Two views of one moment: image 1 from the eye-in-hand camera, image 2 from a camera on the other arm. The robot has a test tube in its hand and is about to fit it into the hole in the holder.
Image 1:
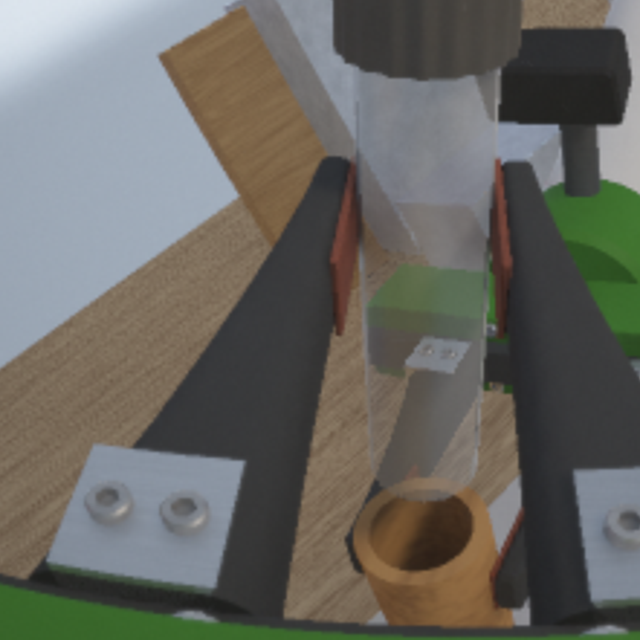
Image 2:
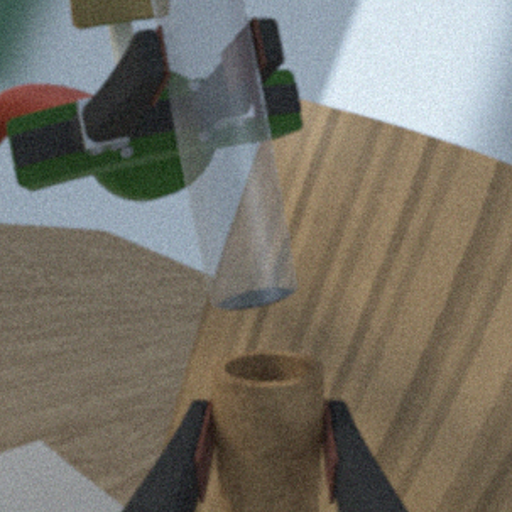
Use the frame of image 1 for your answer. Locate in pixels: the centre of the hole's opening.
[420, 528]
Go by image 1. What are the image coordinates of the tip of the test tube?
[423, 463]
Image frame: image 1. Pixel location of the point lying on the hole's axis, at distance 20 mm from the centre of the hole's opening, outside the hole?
[403, 476]
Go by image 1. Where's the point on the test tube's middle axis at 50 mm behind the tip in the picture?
[424, 286]
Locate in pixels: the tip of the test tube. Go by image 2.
[255, 298]
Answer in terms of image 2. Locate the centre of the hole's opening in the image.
[267, 366]
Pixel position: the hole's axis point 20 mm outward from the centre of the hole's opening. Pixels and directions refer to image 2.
[267, 297]
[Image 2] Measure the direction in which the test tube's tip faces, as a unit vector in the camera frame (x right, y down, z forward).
[0.18, 0.92, 0.35]
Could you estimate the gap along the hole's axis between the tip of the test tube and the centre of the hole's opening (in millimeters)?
20.6 mm
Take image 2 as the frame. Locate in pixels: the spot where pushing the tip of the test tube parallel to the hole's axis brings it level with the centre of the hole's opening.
[256, 371]
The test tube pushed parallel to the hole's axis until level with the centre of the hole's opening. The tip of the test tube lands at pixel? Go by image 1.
[439, 518]
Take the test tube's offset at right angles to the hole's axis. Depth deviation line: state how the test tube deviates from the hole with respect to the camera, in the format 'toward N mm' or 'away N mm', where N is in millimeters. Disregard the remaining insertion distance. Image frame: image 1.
away 1.5 mm
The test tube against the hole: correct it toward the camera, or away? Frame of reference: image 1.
toward the camera
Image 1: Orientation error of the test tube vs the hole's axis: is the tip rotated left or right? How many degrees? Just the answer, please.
Left, 10°
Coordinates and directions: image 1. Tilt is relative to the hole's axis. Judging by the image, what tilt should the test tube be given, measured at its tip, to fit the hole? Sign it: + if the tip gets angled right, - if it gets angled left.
10°
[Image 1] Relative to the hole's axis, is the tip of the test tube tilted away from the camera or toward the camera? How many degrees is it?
Away, 3°
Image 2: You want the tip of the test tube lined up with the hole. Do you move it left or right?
Right
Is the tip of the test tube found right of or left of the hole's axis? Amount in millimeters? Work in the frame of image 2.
Left, 3.3 mm
